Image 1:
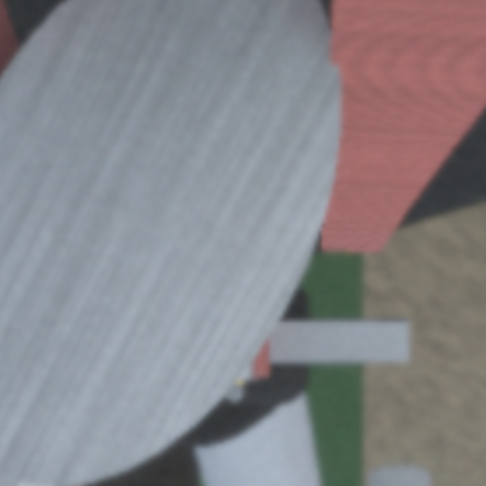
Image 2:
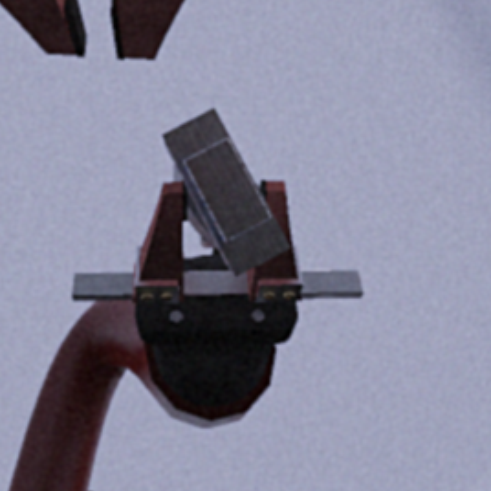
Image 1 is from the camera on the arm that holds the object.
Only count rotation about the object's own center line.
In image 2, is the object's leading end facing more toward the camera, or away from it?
toward

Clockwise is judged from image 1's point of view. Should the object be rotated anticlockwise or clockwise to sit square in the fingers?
anticlockwise

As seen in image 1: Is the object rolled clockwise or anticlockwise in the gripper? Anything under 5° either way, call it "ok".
clockwise

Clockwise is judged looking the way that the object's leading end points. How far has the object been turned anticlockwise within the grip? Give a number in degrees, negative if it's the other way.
-27
